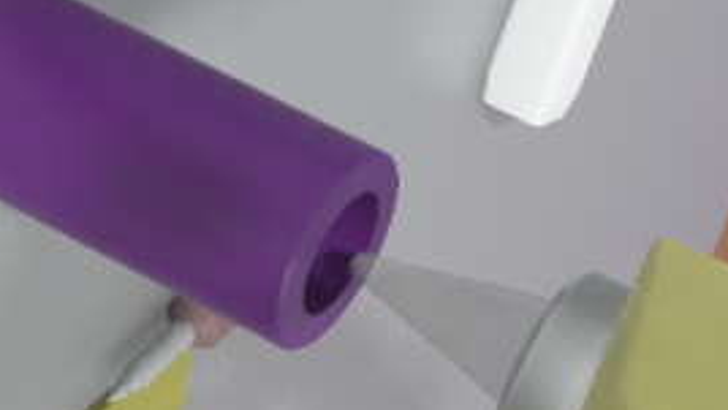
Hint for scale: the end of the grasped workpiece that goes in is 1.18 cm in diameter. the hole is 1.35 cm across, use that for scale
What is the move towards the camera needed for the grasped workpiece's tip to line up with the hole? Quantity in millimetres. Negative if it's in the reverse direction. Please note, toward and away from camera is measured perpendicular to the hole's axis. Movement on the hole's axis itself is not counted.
-0.6
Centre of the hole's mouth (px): (341, 253)
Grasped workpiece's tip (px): (356, 263)
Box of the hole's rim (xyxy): [302, 191, 379, 315]
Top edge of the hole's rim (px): (374, 192)
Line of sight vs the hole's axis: 71.0°
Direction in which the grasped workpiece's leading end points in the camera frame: [-0.88, -0.44, 0.18]
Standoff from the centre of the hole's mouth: 2.0 mm
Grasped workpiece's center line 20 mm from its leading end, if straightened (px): (537, 354)
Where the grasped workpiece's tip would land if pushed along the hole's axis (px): (339, 254)
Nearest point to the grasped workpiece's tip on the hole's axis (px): (359, 262)
